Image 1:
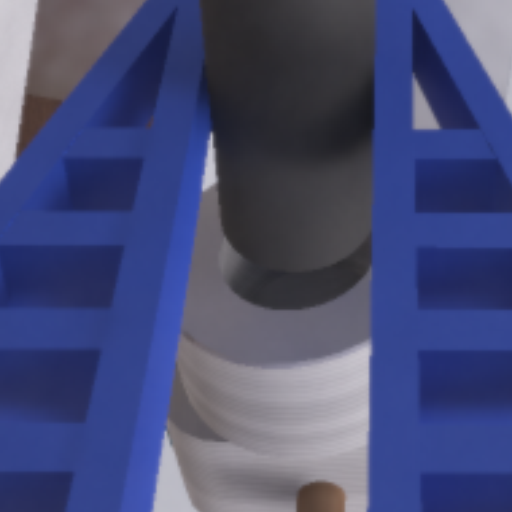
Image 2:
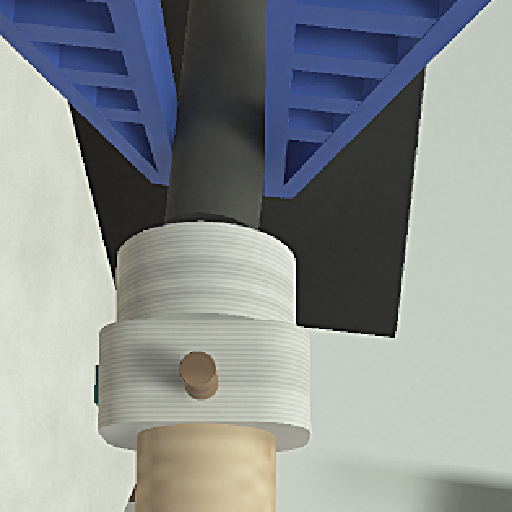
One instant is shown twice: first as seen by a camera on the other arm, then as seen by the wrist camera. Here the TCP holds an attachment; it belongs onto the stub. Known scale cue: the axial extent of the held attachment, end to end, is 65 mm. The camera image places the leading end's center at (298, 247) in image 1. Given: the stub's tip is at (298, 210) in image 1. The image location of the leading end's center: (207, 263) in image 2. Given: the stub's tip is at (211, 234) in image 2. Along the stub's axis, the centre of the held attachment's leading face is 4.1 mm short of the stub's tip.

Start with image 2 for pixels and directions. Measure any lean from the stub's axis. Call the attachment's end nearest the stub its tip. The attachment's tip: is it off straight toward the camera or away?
Away, by 2.4°.
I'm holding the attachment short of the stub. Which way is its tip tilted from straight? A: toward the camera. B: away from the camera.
B
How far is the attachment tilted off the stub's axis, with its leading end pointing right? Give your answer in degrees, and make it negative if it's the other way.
-5.7
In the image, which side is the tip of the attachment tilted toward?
Left
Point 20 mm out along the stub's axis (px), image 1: (305, 365)
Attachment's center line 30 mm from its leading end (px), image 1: (340, 467)
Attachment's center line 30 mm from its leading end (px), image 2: (206, 484)
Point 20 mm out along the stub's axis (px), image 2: (195, 379)
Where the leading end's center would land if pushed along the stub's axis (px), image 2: (210, 233)
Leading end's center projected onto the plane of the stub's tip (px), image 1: (297, 212)
